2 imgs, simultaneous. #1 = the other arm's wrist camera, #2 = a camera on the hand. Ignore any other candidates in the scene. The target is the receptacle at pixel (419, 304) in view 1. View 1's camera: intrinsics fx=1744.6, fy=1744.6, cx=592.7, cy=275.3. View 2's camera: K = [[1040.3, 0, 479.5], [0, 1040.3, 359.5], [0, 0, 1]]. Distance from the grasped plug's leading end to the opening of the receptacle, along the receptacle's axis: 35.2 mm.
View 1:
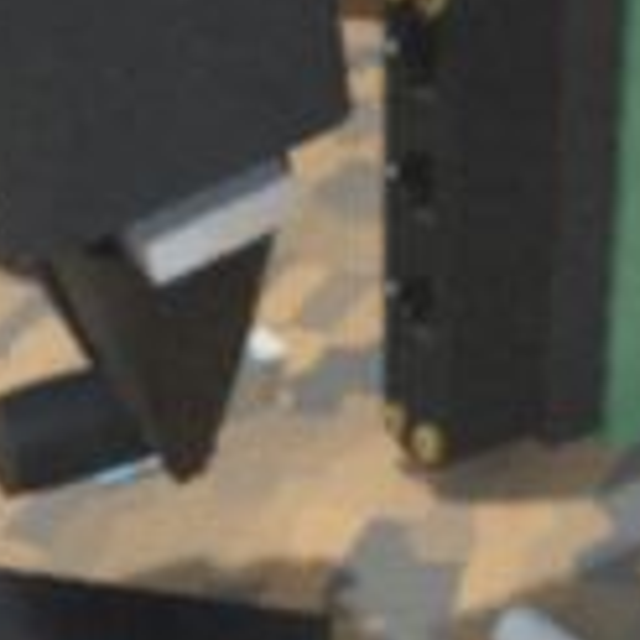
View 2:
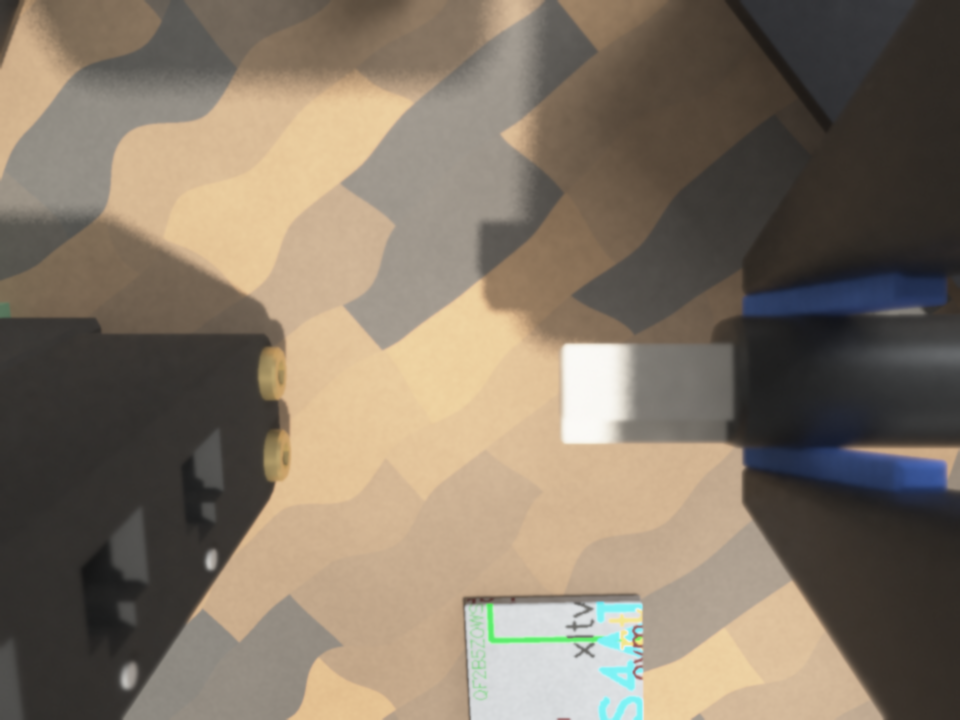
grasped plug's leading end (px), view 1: [274, 367]
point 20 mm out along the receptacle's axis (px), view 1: [321, 332]
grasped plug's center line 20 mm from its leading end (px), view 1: [158, 401]
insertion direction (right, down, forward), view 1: [0.76, -0.22, 0.61]
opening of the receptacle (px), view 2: [203, 479]
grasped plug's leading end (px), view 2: [560, 382]
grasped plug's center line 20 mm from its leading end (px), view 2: [778, 381]
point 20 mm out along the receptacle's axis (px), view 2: [404, 481]
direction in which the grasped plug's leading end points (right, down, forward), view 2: [-1.00, 0.00, 0.05]
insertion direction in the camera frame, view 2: [-1.00, 0.00, 0.05]
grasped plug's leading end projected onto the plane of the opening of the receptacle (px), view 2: [188, 380]
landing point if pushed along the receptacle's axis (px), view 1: [455, 314]

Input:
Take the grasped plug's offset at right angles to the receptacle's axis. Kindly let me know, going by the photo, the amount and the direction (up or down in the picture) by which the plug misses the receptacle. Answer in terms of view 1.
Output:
Down, 3.4 mm

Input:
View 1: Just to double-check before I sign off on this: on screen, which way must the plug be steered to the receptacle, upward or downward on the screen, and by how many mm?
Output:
Upward, 3.4 mm

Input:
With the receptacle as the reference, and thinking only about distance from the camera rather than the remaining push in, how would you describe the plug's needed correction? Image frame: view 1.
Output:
Further from the camera

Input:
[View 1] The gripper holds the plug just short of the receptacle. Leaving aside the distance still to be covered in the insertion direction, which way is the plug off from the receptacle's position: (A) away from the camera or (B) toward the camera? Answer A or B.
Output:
B

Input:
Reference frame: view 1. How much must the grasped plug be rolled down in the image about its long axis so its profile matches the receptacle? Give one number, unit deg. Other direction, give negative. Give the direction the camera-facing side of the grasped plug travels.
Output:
-15

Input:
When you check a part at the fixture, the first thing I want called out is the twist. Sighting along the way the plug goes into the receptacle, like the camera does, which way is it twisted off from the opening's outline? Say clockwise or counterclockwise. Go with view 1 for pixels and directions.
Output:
clockwise
